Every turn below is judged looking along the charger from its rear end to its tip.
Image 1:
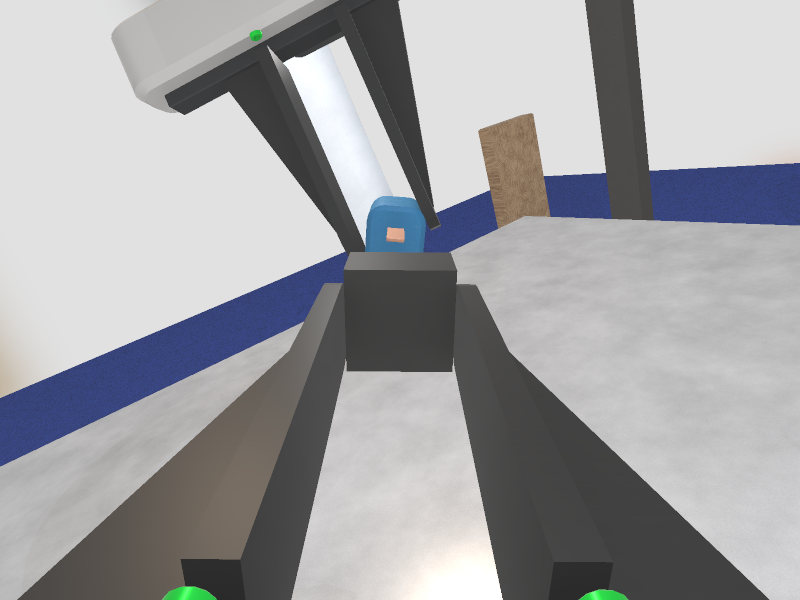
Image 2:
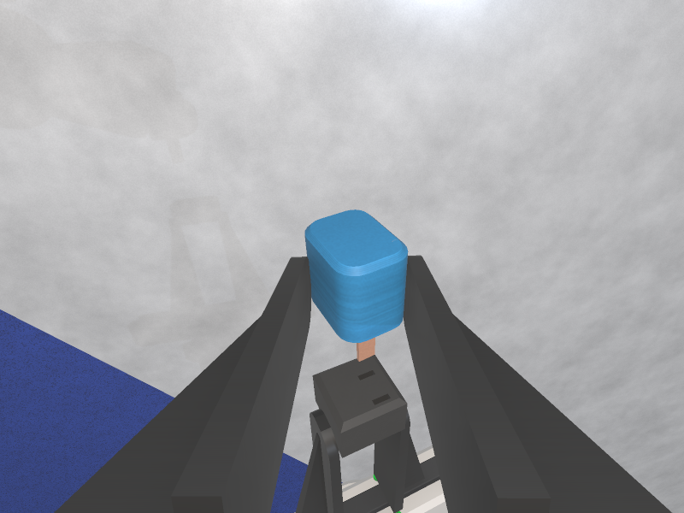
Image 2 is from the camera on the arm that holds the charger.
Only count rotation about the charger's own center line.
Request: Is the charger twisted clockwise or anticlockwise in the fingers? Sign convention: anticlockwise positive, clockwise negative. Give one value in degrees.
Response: 29.5
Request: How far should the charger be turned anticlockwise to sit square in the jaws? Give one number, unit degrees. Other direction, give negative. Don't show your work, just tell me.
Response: -29.5
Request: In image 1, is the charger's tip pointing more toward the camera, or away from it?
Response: toward
